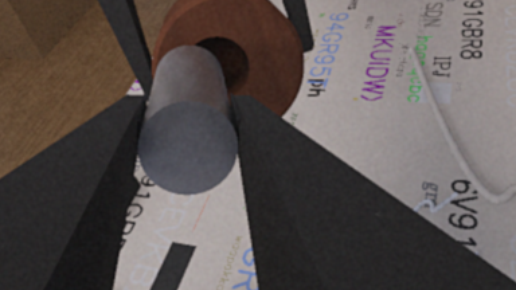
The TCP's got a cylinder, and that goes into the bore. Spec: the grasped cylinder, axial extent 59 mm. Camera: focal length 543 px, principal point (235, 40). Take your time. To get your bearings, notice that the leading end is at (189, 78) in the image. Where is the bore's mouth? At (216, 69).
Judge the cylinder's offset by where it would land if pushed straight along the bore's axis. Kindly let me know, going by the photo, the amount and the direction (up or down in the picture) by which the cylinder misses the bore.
Down, 1.4 mm
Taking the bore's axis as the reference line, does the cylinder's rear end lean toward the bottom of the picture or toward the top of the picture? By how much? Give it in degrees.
0 degrees
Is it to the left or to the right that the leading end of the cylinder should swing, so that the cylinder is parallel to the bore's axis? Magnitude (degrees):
1 degree right
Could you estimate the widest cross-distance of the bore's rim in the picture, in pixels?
66
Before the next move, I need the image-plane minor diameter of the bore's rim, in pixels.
64
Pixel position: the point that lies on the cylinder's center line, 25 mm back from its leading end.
(188, 101)
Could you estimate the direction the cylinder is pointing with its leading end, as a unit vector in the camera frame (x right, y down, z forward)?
[-0.08, -0.19, 0.98]
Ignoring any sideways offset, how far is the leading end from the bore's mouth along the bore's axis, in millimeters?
Can't tell exactly when looking along the axis: about 2 to 21 mm. A side view would help.
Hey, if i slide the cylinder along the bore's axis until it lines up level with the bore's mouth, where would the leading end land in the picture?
(189, 73)
